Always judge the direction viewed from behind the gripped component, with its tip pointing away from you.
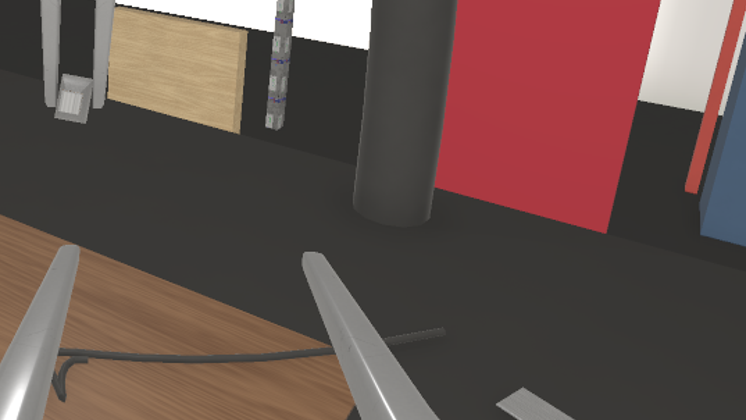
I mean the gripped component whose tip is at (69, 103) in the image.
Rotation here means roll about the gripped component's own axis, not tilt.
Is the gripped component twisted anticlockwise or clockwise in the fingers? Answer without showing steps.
Anticlockwise
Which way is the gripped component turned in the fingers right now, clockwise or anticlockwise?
Anticlockwise
